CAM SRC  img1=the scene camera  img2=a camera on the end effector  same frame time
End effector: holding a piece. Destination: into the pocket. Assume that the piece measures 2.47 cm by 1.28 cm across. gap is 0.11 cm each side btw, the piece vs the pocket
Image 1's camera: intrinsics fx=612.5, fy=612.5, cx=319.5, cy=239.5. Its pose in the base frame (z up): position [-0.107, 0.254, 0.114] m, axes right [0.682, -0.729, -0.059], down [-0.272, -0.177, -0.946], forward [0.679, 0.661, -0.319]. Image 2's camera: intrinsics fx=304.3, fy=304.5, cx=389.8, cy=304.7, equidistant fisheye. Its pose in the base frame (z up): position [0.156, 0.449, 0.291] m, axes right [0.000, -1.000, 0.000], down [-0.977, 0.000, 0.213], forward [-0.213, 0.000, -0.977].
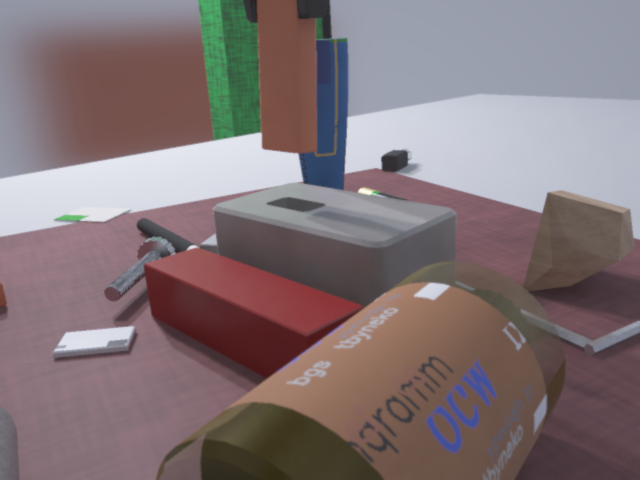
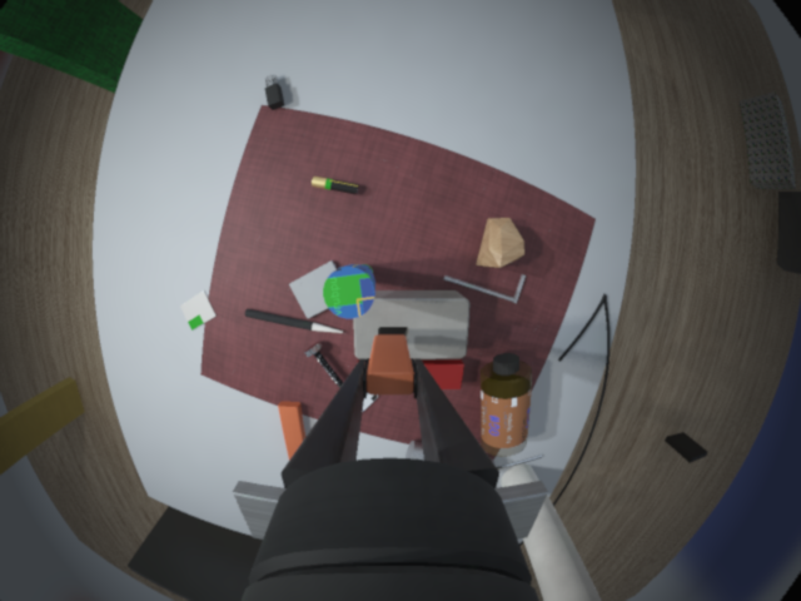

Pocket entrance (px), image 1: [295, 204]
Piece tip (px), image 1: [289, 150]
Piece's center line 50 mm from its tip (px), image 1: [286, 30]
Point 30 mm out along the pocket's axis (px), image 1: [290, 137]
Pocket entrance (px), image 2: [393, 335]
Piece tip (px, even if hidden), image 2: [390, 342]
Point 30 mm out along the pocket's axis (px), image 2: [394, 347]
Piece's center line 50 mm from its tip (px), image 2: [390, 363]
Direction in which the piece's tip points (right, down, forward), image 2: [0.00, -0.14, 0.99]
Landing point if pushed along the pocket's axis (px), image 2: [390, 333]
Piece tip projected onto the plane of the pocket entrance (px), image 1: [293, 202]

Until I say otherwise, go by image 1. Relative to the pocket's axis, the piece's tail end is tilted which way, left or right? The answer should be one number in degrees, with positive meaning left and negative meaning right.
-3.1

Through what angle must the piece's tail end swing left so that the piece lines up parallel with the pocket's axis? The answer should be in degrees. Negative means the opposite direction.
+3.1

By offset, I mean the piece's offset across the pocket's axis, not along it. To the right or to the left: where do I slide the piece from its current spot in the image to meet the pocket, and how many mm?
To the right, 1.1 mm

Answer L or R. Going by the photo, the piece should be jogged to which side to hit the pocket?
R

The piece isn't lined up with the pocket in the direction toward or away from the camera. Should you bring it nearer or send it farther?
Nearer

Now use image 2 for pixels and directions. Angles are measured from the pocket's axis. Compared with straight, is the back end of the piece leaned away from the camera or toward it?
Toward the camera

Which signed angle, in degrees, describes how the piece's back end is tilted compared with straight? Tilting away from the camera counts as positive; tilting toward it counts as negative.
-4.2°
